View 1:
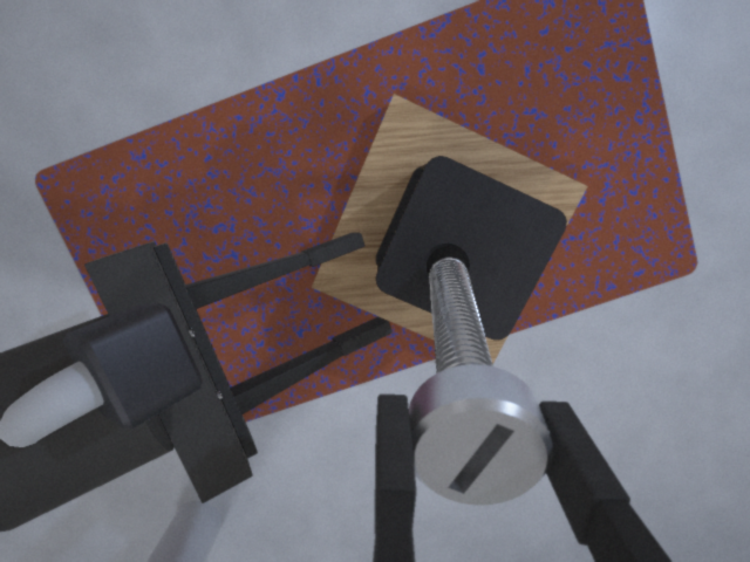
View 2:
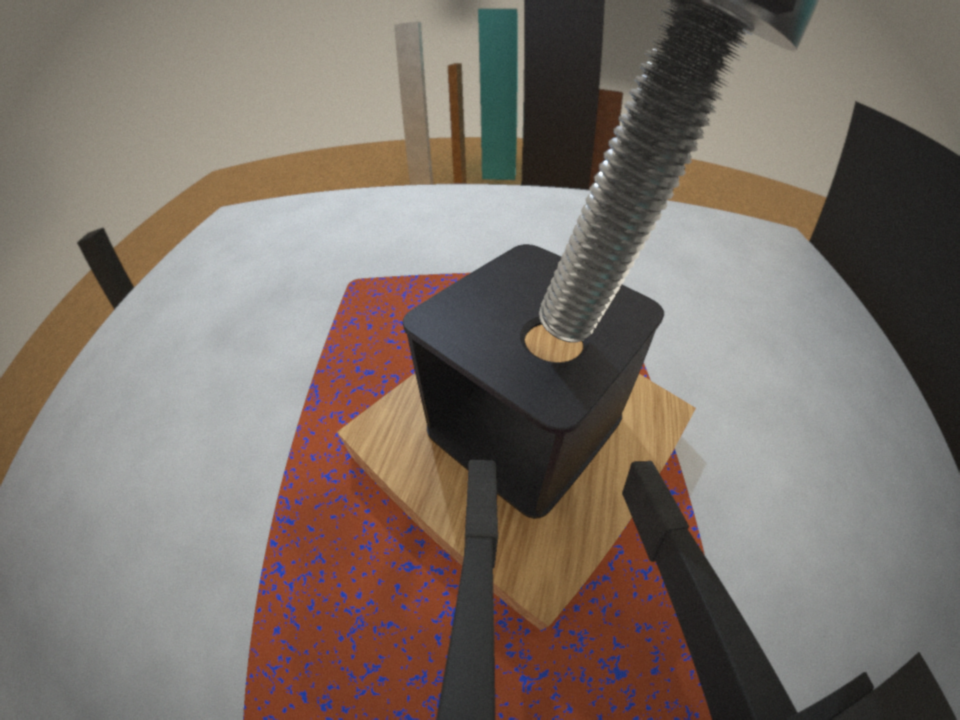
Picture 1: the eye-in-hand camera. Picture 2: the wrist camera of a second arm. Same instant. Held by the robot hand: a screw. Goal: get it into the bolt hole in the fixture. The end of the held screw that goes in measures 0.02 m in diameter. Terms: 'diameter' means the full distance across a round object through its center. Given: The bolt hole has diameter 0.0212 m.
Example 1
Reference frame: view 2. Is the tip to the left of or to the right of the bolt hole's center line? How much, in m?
0.0027 m right
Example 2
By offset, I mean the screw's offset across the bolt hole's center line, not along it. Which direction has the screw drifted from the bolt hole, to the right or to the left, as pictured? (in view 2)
It has drifted to the right.
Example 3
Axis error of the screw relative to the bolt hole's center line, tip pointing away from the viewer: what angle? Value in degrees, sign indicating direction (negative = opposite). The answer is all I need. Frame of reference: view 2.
6
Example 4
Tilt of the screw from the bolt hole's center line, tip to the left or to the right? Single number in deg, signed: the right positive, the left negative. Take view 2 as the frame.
-13
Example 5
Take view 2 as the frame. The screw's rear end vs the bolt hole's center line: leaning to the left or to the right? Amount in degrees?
13° right
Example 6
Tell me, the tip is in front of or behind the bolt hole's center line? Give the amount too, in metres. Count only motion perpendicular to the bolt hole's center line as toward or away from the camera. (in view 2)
0.0004 m in front
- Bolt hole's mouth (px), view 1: (446, 266)
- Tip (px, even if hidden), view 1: (448, 274)
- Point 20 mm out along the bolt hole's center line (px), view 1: (453, 273)
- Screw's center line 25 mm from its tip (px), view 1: (452, 296)
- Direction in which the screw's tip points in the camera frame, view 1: [0.09, -0.42, 0.90]
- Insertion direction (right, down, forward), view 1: [0.00, -0.20, 0.98]
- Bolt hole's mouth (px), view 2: (554, 337)
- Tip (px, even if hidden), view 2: (565, 320)
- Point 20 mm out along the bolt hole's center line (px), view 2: (561, 292)
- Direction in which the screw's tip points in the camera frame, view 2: [-0.17, 0.55, 0.82]
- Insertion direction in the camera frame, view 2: [0.02, 0.69, 0.73]
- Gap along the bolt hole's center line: 0.0088 m
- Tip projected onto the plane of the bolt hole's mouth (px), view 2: (562, 339)
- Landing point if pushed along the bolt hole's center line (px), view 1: (445, 271)
